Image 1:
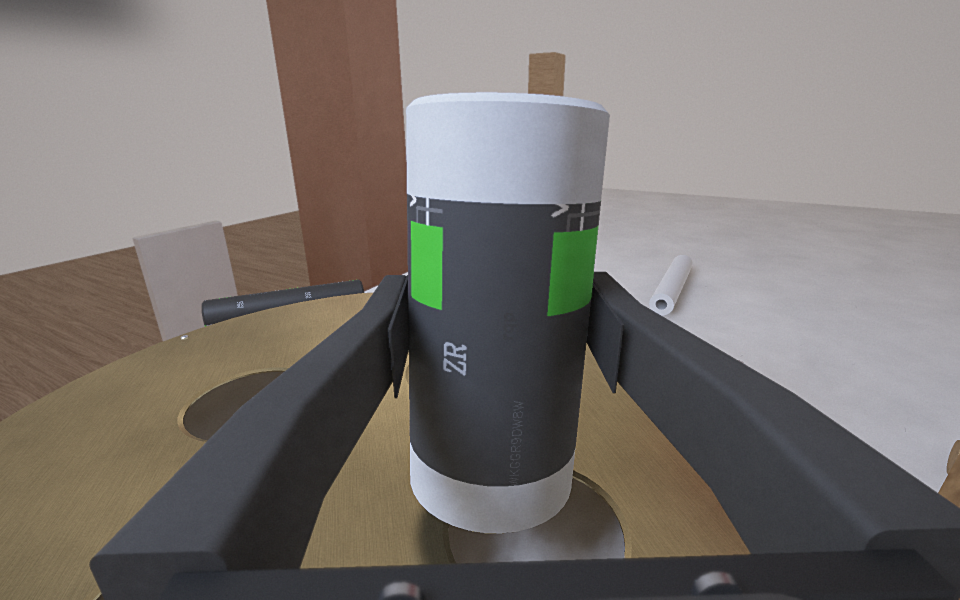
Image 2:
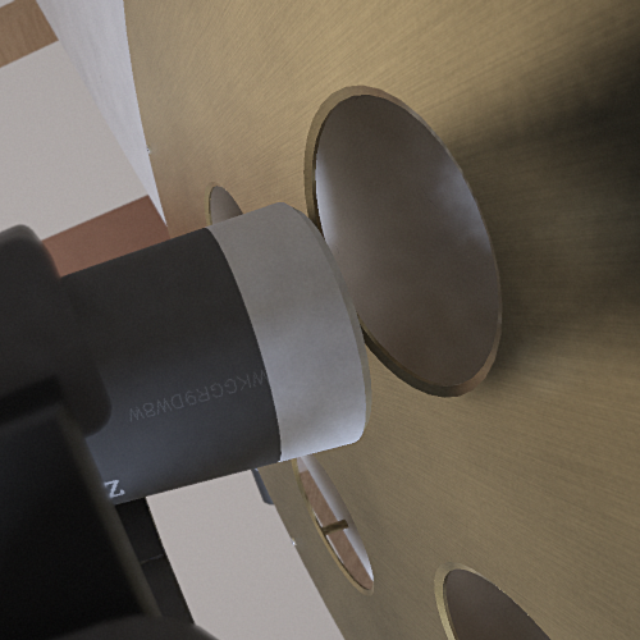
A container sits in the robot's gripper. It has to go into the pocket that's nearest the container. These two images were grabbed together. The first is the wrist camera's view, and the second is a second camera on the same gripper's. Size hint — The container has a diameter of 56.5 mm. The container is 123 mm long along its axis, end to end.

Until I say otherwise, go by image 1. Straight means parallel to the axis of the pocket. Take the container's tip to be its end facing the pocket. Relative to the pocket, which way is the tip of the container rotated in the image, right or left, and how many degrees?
Left, 2 degrees

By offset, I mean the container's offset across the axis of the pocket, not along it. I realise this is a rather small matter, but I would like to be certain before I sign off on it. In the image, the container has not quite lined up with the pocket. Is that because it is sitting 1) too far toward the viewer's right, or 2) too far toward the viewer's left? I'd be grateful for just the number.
2

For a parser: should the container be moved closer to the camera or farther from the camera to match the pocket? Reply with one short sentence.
It should be moved closer to the camera.

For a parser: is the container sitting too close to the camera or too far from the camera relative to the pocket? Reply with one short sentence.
It is too far from the camera.

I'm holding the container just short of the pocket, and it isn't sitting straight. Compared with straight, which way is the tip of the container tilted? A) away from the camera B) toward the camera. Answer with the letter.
B
